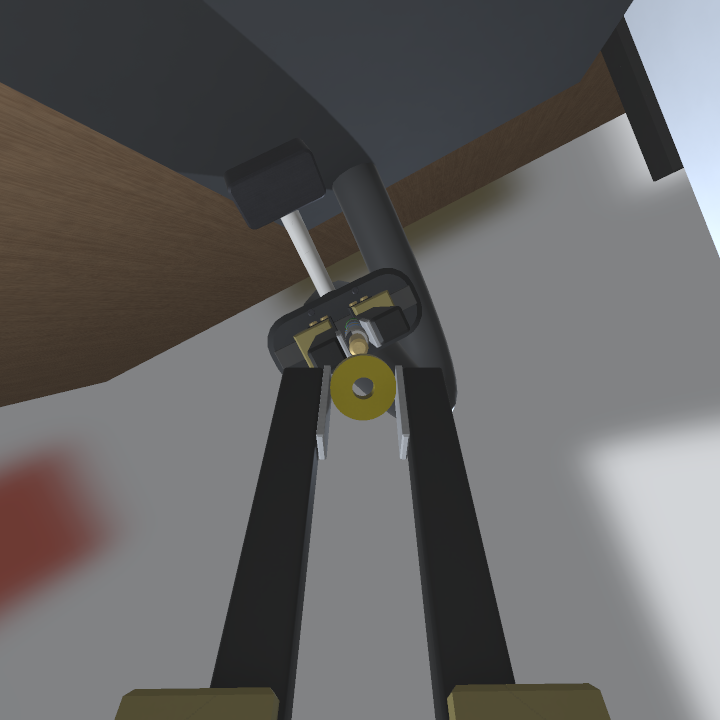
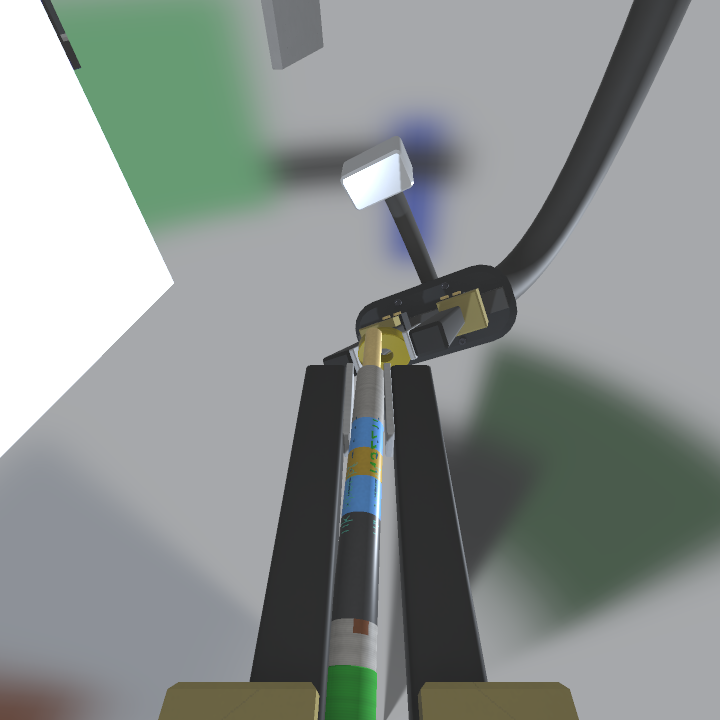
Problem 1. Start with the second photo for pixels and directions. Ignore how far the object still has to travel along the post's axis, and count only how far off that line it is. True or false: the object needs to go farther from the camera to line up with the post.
False
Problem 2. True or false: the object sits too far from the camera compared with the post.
True
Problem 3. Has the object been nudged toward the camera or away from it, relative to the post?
Away from it
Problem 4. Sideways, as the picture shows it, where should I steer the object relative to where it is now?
Further left
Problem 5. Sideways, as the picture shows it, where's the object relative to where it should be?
Too far right
